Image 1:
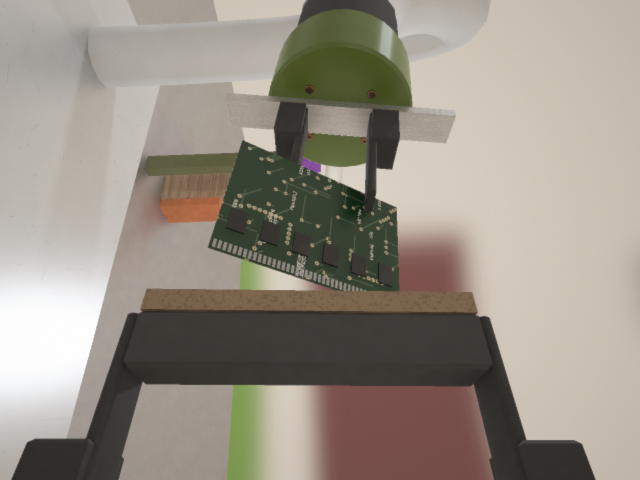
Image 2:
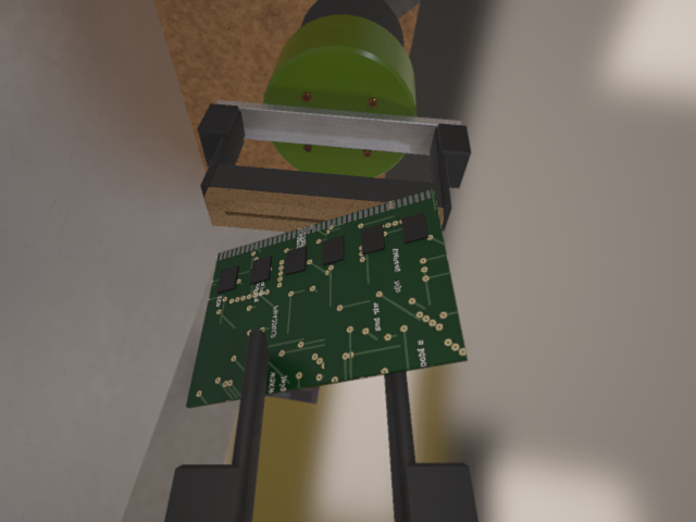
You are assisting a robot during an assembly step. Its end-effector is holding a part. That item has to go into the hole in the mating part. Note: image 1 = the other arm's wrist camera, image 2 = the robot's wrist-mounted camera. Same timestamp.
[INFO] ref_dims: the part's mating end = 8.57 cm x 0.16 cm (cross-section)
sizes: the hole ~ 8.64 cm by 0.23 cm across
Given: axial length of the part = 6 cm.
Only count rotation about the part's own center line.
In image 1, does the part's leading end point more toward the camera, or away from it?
Toward
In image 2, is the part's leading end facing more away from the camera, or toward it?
Away
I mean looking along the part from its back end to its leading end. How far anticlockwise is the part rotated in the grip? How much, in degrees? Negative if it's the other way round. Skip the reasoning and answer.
26
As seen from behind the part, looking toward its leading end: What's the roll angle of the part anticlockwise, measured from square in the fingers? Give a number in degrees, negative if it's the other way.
26
